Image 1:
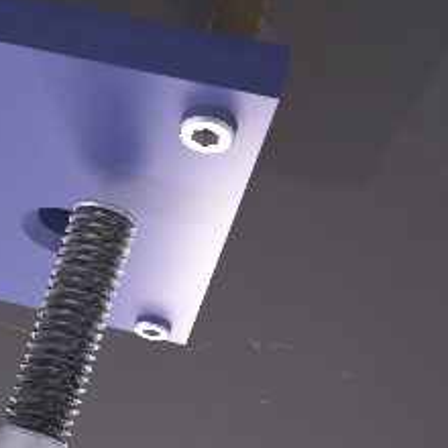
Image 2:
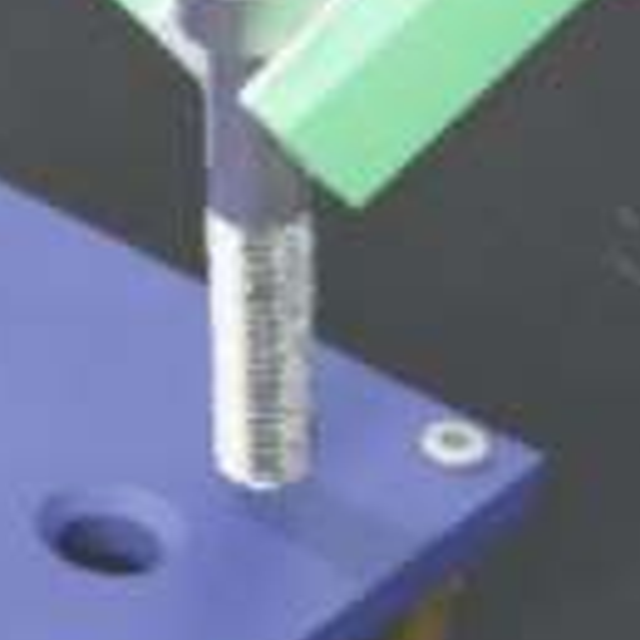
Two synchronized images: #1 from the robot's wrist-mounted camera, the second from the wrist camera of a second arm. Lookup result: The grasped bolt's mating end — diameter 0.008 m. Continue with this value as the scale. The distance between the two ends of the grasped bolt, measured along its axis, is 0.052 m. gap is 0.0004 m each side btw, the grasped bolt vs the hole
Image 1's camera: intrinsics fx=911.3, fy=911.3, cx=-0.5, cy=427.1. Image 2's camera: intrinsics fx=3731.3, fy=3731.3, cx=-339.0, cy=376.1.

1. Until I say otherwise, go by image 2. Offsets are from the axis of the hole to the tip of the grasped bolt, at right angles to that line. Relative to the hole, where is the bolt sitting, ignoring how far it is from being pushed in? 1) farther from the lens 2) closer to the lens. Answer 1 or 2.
1
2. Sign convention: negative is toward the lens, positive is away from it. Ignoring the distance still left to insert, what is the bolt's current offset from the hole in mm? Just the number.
8.4
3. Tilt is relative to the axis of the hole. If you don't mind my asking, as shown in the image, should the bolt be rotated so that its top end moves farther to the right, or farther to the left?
Its top end should move 8° farther to the right.
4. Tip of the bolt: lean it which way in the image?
Left
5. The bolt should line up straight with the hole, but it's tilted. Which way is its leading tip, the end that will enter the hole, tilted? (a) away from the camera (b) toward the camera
a
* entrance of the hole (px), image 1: [67, 233]
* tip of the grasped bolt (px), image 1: [106, 214]
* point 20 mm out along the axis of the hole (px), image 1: [25, 374]
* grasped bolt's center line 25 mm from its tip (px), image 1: [38, 421]
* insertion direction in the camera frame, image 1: [0.28, -0.93, 0.25]
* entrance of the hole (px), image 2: [111, 528]
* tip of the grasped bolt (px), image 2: [265, 457]
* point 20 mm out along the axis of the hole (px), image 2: [138, 326]
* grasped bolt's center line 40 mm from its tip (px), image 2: [256, 64]
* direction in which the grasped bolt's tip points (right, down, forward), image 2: [0.12, 0.75, 0.64]
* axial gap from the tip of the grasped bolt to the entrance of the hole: 3.3 mm
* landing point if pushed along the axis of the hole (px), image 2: [260, 489]
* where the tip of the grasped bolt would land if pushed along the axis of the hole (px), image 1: [113, 189]
